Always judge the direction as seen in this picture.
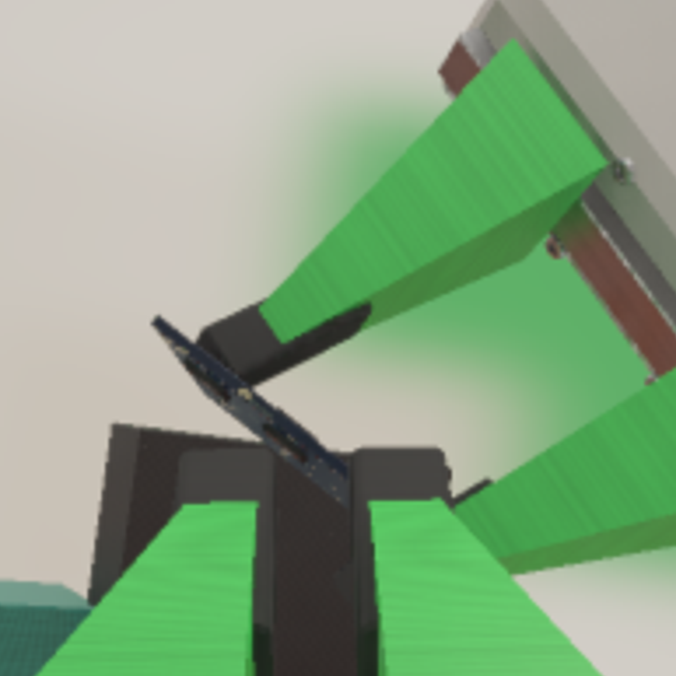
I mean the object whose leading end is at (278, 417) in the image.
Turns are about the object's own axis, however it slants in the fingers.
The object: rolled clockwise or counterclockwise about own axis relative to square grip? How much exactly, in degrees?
18° counterclockwise
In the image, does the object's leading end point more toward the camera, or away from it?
Toward
